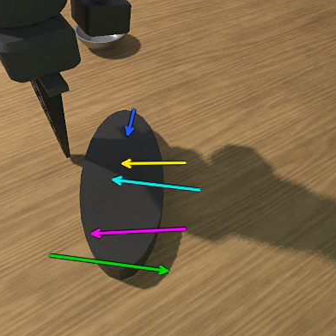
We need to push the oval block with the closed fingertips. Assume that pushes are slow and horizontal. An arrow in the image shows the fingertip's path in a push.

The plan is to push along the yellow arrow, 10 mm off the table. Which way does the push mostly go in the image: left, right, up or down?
left

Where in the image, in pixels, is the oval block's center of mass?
[123, 182]

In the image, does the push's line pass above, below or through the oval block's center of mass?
Above it

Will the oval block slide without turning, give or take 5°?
No.
